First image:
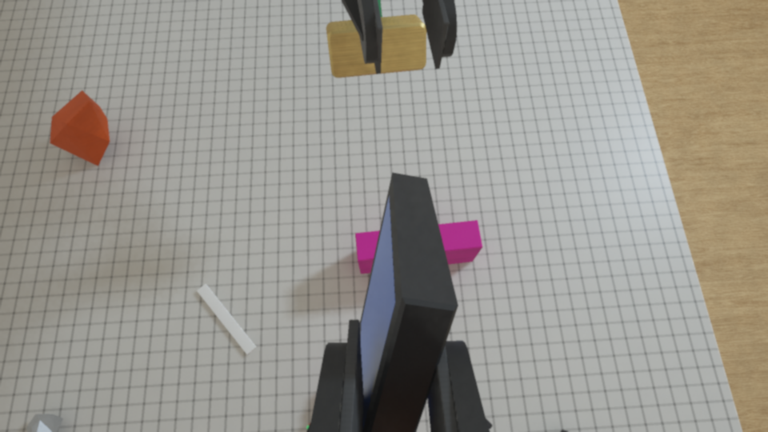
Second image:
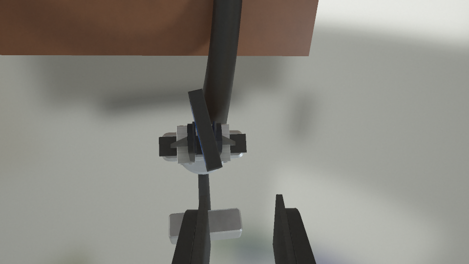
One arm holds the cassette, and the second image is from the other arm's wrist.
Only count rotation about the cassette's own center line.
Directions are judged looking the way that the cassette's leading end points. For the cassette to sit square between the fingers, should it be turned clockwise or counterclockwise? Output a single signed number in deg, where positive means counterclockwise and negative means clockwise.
12
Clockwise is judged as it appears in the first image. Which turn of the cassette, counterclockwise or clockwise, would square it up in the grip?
counterclockwise
